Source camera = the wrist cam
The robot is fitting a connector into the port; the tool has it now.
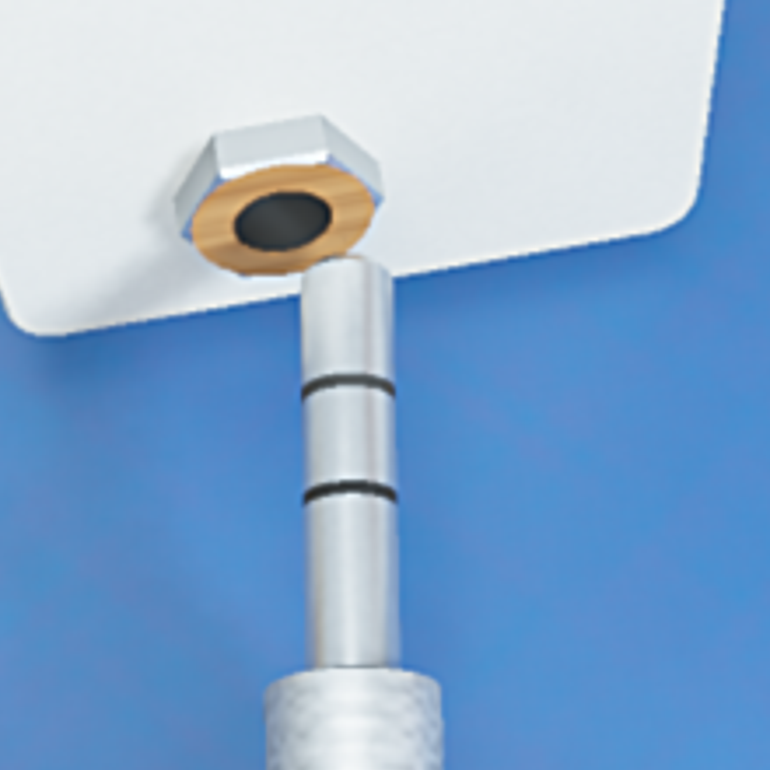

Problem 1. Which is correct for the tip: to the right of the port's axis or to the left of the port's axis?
Right
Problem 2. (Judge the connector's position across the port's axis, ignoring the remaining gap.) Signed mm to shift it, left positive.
3.8 mm
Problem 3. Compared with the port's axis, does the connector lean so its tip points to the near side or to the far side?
Near side
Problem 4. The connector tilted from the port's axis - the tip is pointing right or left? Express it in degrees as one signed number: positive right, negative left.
8
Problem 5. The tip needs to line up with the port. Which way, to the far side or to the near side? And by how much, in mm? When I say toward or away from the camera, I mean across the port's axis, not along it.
0.3 mm to the far side
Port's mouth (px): (282, 221)
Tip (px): (346, 267)
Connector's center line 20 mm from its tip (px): (350, 546)
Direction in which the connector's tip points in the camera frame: [-0.01, -0.98, 0.20]
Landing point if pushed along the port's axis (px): (336, 209)
